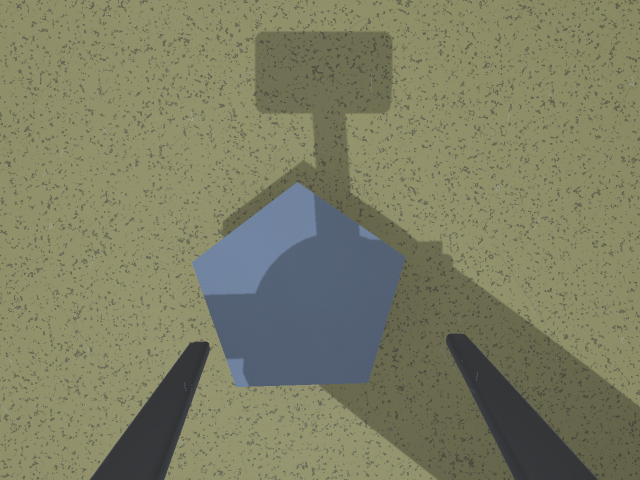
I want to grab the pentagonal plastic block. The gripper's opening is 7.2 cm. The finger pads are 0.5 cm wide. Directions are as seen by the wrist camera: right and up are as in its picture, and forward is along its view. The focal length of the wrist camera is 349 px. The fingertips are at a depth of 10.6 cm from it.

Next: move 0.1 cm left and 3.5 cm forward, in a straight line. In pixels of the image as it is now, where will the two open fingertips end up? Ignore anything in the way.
(235, 319) and (413, 314)

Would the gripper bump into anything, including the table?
Yes

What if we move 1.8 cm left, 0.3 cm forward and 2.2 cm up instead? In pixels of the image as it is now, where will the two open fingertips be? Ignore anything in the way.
(153, 274) and (384, 267)

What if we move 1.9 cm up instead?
(209, 285) and (446, 278)

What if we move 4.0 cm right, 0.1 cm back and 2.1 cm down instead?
(341, 417) and (578, 409)

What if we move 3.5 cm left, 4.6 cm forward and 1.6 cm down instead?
(162, 350) and (329, 345)

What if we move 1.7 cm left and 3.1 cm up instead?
(152, 243) and (390, 237)

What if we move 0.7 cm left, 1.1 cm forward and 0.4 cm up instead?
(198, 323) and (412, 317)
